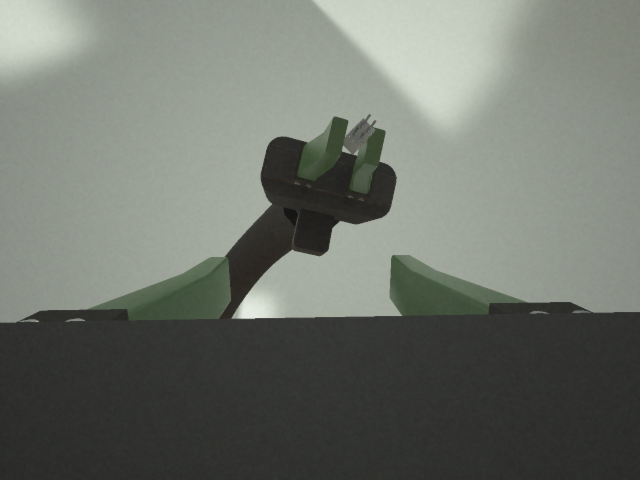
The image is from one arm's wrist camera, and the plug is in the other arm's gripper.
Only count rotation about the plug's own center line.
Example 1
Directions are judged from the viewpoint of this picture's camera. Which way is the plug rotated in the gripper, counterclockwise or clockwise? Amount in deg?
clockwise, 31.1 degrees
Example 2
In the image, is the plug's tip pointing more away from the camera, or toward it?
toward
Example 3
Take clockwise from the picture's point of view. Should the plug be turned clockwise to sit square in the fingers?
no
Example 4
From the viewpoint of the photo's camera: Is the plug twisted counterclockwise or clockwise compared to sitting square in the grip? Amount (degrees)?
clockwise, 31.1 degrees
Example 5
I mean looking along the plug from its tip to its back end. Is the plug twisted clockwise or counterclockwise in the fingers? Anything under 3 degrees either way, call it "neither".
clockwise
